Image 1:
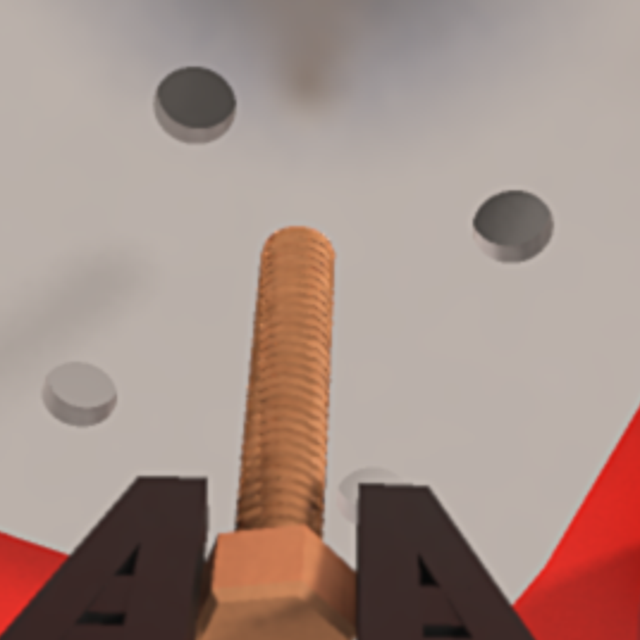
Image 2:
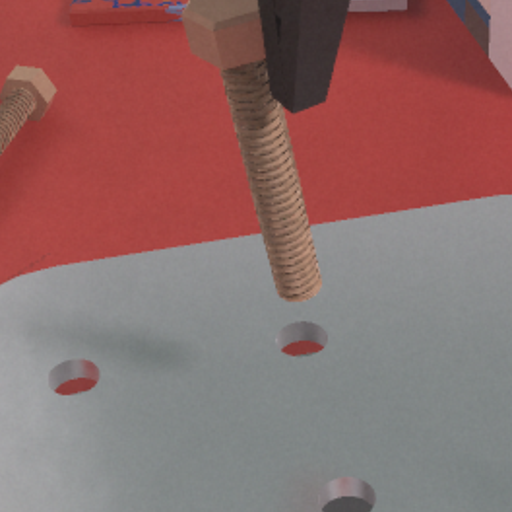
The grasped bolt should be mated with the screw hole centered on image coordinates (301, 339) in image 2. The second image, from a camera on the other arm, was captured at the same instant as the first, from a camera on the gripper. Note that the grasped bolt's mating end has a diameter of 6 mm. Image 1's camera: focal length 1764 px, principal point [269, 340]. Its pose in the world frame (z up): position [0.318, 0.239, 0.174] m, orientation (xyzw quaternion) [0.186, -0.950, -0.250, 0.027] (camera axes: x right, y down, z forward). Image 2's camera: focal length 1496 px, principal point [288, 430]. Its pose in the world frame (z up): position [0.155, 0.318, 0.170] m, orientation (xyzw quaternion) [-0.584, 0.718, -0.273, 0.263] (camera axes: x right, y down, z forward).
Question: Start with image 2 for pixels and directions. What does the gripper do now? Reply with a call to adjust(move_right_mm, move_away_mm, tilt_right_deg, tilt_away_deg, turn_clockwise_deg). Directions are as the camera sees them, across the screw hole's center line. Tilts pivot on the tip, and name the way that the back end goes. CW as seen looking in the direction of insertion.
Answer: adjust(-0.2, 10.9, 7, 3, 0)

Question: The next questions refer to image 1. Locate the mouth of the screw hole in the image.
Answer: [194, 105]

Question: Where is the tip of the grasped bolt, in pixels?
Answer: [298, 254]

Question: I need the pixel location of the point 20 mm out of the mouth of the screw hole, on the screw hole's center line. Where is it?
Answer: [174, 200]

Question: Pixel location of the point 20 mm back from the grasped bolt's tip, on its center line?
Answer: [287, 412]

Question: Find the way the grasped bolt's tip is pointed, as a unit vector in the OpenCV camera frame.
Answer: [0.05, -0.60, 0.80]

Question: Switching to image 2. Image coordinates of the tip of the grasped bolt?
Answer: [299, 286]

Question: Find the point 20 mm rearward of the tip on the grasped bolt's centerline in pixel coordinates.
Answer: [269, 162]

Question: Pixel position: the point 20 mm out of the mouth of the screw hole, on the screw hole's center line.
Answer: [293, 224]

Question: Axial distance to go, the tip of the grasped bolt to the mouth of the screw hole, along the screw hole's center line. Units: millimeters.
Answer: 19 mm

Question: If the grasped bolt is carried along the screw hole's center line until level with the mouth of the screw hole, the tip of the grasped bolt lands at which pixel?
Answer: [306, 393]

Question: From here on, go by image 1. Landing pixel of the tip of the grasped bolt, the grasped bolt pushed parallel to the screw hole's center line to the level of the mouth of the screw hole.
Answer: [303, 162]
